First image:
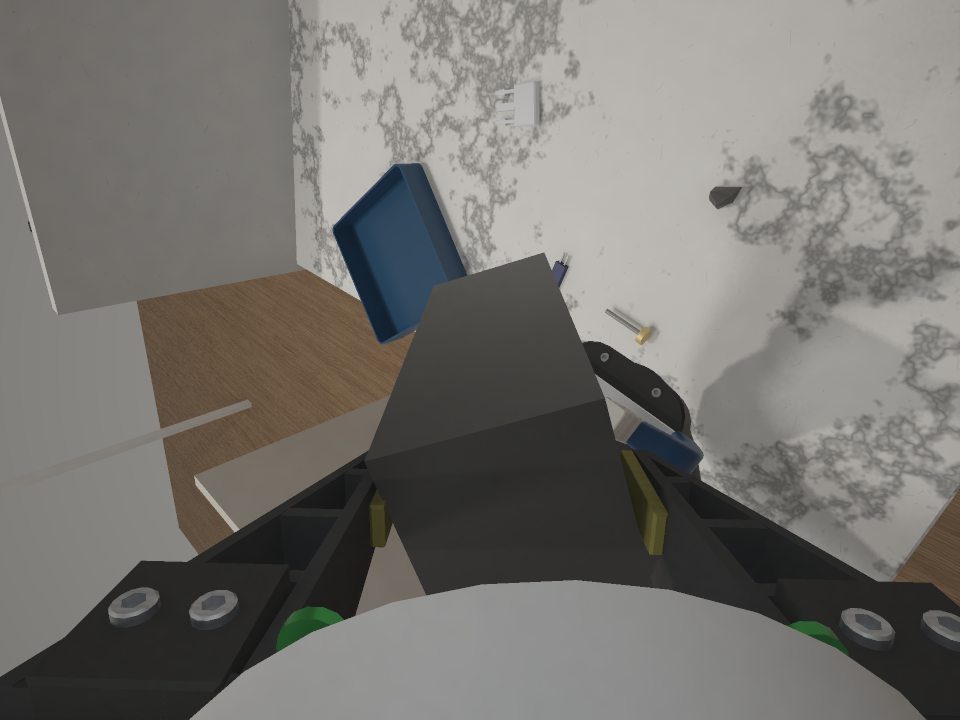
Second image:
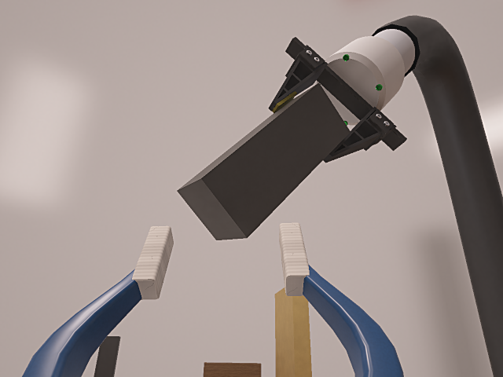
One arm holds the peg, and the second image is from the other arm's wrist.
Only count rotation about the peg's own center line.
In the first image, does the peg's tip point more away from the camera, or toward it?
away

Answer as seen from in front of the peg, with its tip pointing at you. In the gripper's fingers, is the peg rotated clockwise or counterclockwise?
clockwise

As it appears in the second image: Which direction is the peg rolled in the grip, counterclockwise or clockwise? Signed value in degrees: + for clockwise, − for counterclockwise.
18

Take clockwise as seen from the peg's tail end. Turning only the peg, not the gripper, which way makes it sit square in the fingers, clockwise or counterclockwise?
clockwise

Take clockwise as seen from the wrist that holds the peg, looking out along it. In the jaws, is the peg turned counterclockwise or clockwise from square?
counterclockwise
